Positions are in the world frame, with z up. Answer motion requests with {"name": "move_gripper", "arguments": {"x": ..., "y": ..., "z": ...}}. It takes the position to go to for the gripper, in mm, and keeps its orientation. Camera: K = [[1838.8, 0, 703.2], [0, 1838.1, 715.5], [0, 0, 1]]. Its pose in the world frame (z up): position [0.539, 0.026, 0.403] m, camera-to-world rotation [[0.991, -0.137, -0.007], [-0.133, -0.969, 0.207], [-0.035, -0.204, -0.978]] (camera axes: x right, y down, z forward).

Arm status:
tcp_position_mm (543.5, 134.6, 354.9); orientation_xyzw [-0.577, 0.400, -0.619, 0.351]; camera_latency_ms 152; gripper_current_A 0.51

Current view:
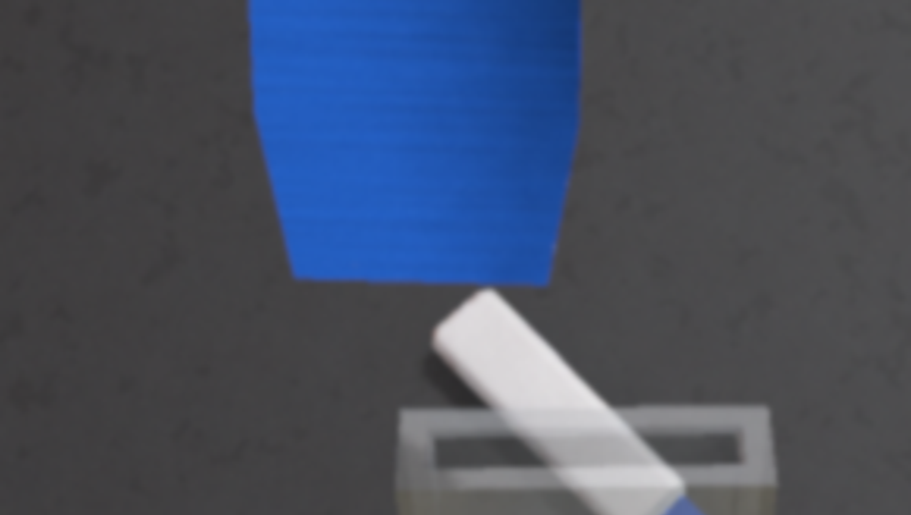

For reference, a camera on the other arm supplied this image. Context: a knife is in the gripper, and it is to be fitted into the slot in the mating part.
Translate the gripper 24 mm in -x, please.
{"name": "move_gripper", "arguments": {"x": 519.5, "y": 134.6, "z": 354.9}}
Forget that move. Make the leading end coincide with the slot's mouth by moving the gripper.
{"name": "move_gripper", "arguments": {"x": 550.2, "y": 128.8, "z": 343.3}}
